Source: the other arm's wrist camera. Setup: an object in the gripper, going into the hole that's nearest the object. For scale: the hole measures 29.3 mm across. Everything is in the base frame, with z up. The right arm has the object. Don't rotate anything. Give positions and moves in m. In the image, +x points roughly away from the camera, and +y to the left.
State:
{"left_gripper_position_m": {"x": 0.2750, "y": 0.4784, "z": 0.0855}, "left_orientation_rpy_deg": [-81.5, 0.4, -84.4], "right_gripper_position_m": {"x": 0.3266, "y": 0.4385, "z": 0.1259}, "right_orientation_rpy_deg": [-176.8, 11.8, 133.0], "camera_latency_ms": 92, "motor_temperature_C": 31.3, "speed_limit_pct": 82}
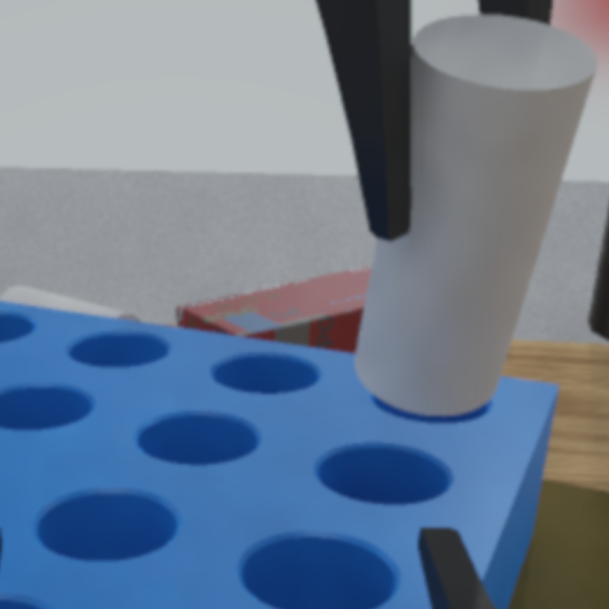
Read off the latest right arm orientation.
[-176.8, 11.8, 133.0]
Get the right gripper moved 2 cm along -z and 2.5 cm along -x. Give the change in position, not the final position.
{"x": -0.0250, "y": 0.0000, "z": -0.0200}
